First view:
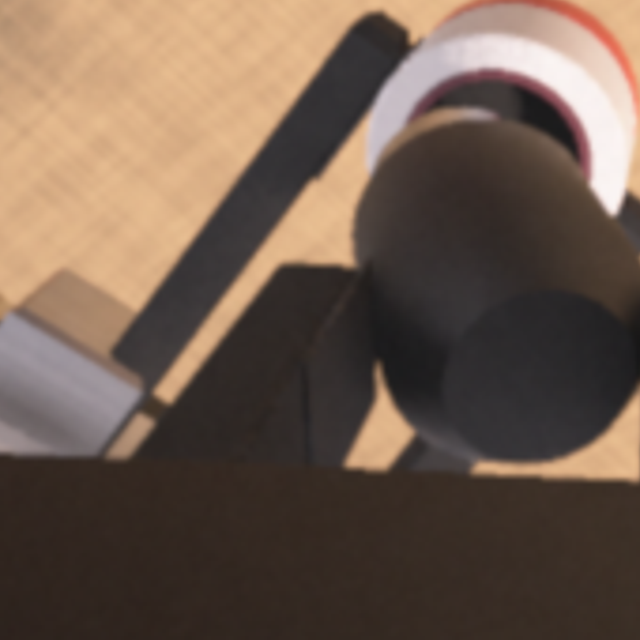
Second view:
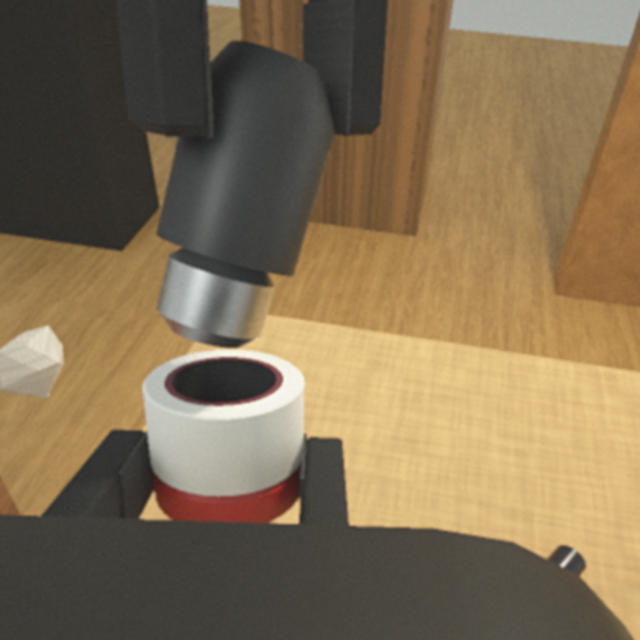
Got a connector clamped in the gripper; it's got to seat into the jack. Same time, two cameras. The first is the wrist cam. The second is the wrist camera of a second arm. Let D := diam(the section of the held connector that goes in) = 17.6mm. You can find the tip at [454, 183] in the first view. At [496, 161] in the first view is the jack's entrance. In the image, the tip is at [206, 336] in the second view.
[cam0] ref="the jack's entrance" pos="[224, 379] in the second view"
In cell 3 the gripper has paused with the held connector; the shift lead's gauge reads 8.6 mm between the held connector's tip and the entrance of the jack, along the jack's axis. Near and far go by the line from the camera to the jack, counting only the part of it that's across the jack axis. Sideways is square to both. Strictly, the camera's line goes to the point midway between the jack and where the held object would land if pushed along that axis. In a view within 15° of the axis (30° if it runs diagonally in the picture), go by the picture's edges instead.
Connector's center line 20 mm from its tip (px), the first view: [488, 258]
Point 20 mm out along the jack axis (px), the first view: [463, 228]
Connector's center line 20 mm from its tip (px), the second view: [236, 218]
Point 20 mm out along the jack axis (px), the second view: [219, 267]
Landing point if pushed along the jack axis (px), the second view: [208, 382]
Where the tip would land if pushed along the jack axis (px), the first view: [469, 156]

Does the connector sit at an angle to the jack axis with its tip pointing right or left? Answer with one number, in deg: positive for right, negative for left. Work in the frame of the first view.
-17

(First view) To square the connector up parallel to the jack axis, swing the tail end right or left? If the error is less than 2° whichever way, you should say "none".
Left

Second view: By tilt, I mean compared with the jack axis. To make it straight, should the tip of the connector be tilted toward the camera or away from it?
The tip should be tilted 8° away from the camera.

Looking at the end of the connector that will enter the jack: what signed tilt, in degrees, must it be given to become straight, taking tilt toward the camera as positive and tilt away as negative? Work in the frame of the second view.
-8°

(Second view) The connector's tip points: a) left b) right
a

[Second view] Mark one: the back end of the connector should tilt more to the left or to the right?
left
